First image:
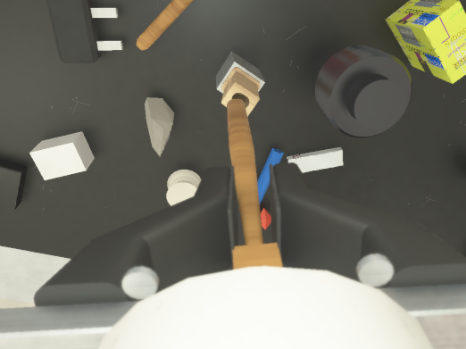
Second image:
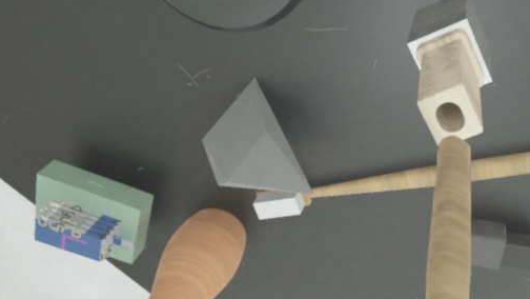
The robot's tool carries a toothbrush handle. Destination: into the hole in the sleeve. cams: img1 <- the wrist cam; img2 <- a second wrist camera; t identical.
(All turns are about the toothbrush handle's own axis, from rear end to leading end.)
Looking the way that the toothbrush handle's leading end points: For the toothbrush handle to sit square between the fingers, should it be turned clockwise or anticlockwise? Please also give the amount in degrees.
0°
